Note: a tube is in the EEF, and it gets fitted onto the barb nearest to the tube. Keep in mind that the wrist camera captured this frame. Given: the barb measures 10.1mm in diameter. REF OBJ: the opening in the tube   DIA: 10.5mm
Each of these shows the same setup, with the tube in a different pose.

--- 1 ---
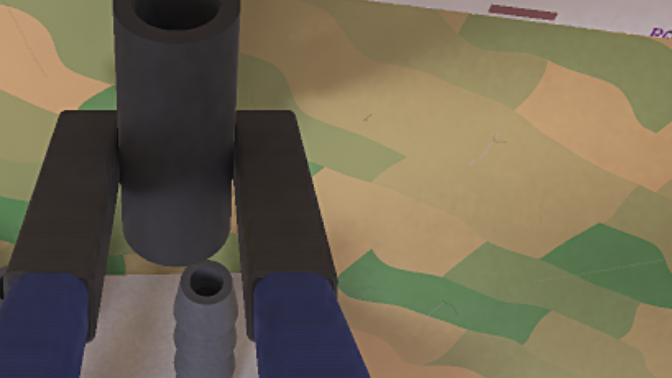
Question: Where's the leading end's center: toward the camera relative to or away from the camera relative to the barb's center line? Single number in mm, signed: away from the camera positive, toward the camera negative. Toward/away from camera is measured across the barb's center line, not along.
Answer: -1
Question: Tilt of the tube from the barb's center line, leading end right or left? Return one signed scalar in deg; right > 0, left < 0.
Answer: -0.2
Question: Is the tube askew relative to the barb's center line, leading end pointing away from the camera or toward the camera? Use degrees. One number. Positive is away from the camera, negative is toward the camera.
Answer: -2.8
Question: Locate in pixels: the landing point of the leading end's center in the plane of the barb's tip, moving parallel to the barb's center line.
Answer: (177, 289)
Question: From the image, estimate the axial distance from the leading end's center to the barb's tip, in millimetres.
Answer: 15 mm

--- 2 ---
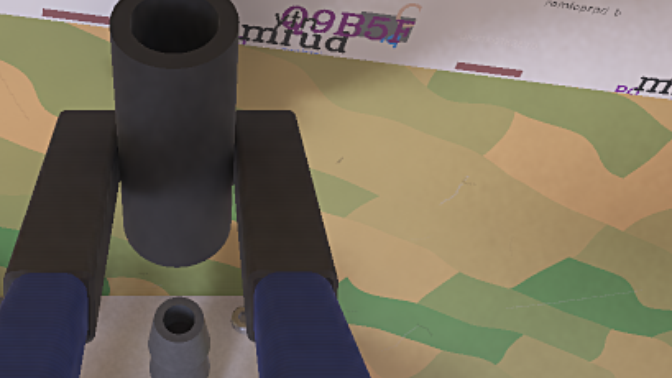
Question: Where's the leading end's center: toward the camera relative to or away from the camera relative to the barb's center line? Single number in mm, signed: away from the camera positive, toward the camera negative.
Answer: 0
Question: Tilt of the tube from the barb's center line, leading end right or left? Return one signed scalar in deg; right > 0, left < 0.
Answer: 0.0
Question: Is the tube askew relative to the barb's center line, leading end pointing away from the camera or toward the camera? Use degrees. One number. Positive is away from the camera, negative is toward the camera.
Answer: 0.0
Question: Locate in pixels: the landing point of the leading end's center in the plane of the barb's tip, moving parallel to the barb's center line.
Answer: (178, 319)
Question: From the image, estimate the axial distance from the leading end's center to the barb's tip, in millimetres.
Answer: 25 mm

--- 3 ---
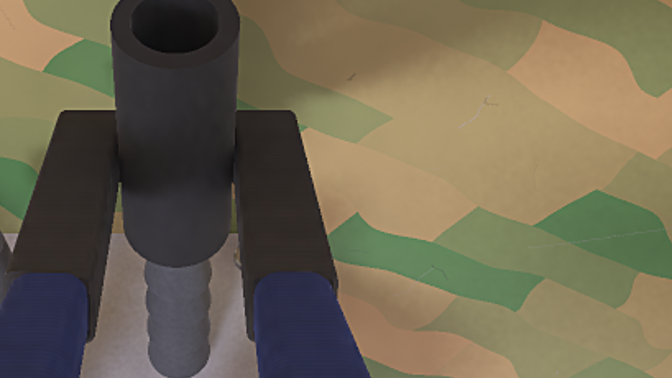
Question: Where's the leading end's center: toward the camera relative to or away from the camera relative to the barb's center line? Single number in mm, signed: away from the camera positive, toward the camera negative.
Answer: 0
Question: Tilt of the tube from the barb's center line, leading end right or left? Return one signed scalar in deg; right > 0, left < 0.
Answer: -0.2
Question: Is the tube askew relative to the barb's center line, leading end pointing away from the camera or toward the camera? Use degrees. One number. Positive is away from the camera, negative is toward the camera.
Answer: 0.0
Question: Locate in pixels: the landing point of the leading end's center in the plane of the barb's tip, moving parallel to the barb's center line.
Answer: (177, 243)
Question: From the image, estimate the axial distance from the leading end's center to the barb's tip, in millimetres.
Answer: 5 mm

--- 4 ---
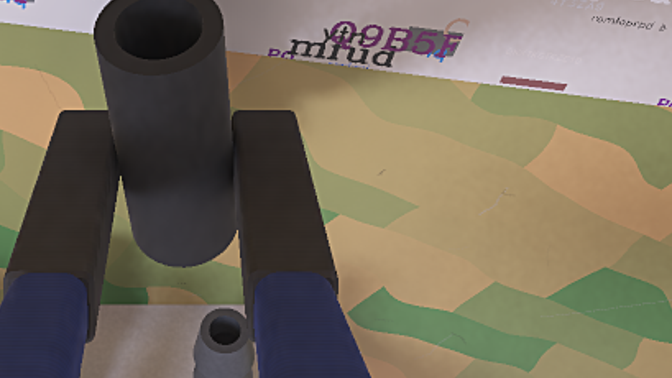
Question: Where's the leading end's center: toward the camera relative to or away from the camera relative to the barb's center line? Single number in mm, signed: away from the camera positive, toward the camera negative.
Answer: 0
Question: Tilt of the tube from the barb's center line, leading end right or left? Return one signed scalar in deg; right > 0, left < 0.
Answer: 4.3
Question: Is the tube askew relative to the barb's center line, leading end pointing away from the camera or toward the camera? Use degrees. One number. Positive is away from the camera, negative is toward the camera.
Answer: 1.3
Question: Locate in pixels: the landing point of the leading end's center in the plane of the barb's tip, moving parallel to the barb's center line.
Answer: (185, 327)
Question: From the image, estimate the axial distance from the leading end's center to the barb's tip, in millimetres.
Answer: 28 mm
